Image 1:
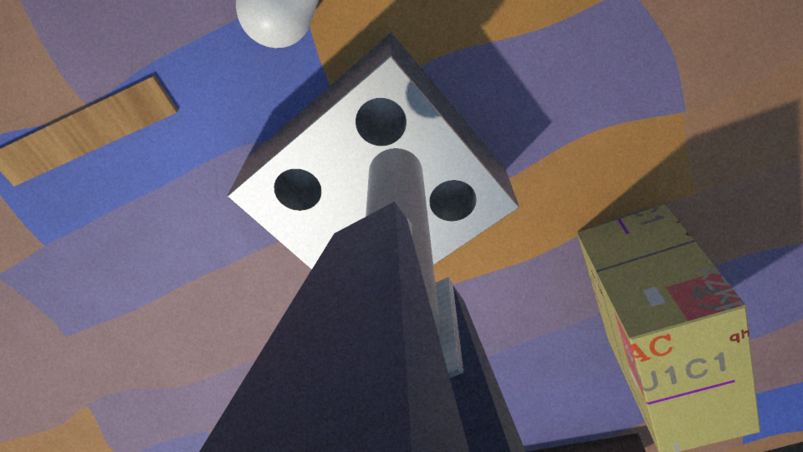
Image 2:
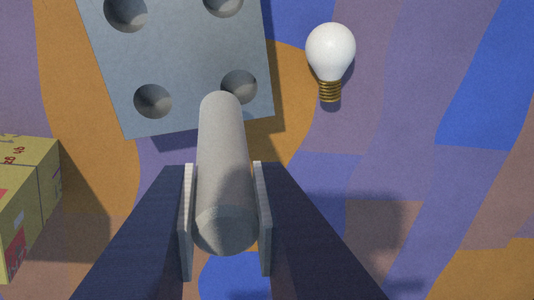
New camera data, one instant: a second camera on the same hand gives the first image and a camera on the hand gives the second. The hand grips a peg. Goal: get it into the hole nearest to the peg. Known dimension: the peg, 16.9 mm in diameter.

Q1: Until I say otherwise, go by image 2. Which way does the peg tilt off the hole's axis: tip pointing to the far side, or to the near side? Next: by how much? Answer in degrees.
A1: 1° to the near side
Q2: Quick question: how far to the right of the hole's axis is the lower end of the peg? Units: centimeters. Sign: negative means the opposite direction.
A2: -0.88
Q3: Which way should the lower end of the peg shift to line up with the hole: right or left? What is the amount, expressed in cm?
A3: 0.88 cm right
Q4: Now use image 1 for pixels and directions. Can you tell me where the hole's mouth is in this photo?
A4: [381, 122]
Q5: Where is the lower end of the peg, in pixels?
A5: [395, 170]
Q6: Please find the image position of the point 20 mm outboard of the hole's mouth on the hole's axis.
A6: [379, 146]
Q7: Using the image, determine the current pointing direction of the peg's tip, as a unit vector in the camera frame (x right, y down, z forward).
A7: [-0.02, -0.51, 0.86]
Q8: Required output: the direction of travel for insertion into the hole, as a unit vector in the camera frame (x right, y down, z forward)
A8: [-0.01, -0.53, 0.85]
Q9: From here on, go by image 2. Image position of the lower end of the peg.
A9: [220, 107]
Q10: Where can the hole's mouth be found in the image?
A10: [239, 87]
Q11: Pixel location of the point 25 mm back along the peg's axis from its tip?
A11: [221, 136]
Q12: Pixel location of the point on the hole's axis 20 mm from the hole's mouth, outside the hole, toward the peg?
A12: [241, 104]
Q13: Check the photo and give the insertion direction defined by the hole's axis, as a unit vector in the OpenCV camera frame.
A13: [-0.11, -0.49, 0.87]
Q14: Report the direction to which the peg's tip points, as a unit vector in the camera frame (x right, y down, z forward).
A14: [-0.12, -0.50, 0.86]
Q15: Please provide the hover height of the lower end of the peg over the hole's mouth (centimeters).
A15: 2.22
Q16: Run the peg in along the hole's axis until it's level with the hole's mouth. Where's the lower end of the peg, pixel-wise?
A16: [220, 89]
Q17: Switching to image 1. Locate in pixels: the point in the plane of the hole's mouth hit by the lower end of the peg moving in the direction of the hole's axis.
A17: [395, 142]
